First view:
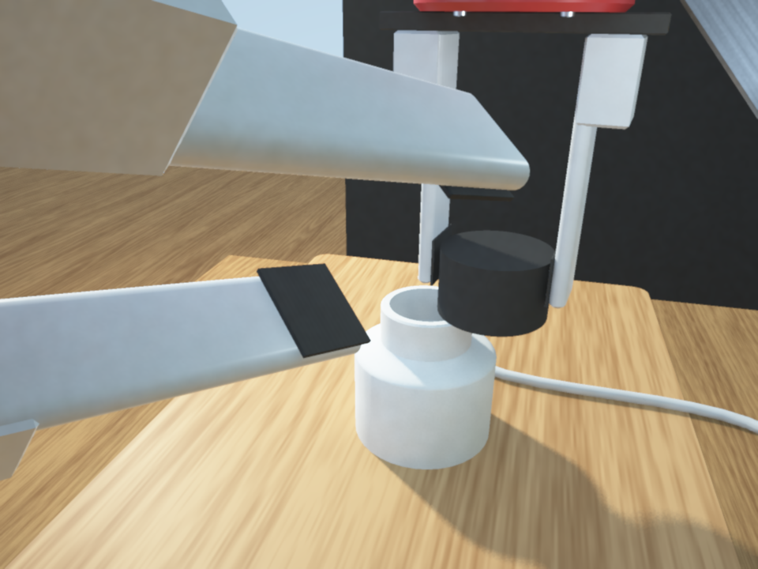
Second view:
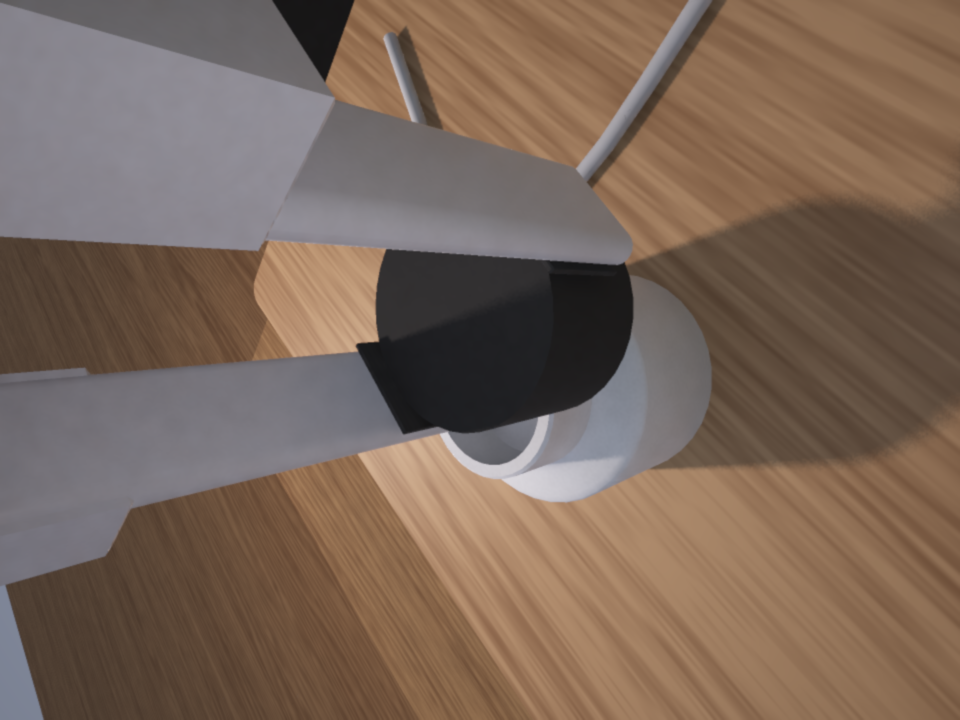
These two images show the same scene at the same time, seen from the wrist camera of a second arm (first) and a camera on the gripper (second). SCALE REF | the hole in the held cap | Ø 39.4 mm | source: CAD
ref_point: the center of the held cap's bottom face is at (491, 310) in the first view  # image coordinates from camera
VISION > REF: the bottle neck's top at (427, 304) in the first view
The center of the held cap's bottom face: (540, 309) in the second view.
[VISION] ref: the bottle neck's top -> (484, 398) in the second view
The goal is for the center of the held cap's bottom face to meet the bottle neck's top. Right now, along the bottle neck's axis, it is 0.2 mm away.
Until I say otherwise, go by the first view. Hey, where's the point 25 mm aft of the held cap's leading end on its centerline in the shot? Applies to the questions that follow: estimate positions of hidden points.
(496, 253)
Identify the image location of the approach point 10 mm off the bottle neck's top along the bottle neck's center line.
(428, 282)
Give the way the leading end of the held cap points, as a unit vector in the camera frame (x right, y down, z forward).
[-0.01, 0.91, 0.41]
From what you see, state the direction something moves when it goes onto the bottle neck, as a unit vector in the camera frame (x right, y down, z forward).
[-0.01, 0.91, 0.41]
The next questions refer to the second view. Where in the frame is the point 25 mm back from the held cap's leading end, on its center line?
(459, 312)
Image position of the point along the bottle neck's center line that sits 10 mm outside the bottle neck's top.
(454, 404)
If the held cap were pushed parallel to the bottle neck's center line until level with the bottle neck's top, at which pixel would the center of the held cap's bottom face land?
(540, 309)
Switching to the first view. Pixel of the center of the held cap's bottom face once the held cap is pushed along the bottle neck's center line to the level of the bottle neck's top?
(491, 311)
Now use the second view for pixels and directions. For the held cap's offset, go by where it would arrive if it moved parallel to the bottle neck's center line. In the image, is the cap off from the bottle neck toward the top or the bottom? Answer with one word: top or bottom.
top
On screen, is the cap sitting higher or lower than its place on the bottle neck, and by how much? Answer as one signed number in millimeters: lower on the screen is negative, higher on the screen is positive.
+18.0 mm
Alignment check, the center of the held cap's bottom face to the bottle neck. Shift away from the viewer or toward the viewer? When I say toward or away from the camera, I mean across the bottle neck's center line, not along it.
Away
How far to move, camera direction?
19.0 mm away from the camera.
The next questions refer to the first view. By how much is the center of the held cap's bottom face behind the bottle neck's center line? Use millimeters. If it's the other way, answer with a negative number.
-2.2
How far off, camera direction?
2.2 mm too close to the camera.
